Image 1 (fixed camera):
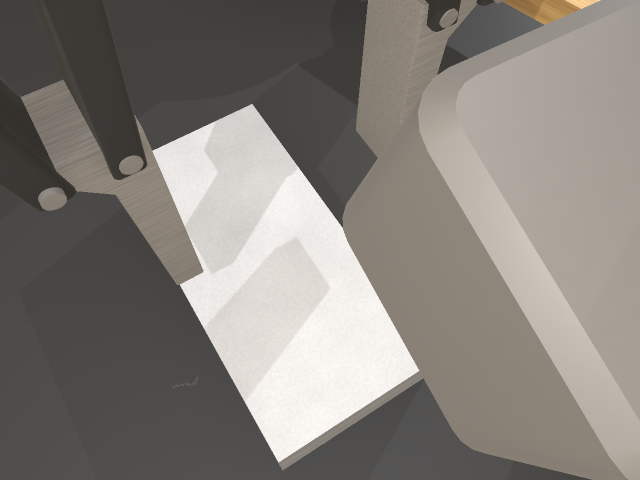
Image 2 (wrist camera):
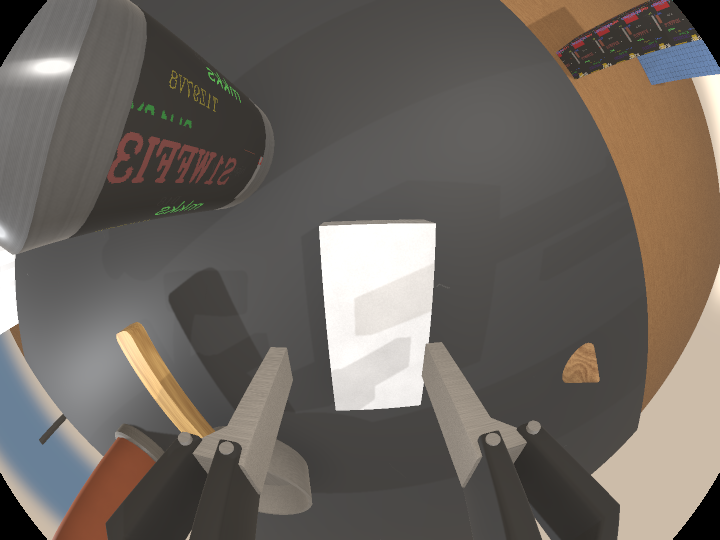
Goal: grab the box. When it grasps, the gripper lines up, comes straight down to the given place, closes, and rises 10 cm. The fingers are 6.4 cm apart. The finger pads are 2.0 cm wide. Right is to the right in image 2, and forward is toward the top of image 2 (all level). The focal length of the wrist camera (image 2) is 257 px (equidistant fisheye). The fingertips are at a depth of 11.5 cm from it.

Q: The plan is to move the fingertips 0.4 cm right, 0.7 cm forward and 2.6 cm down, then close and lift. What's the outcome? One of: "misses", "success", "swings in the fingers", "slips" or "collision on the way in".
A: collision on the way in

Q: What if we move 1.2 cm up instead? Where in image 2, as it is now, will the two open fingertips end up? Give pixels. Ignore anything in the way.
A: [284, 381] and [430, 376]

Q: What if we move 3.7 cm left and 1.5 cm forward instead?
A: [215, 333] and [345, 336]

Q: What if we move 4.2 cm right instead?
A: [378, 365] and [498, 352]

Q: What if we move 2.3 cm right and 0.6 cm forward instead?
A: [338, 355] and [469, 346]
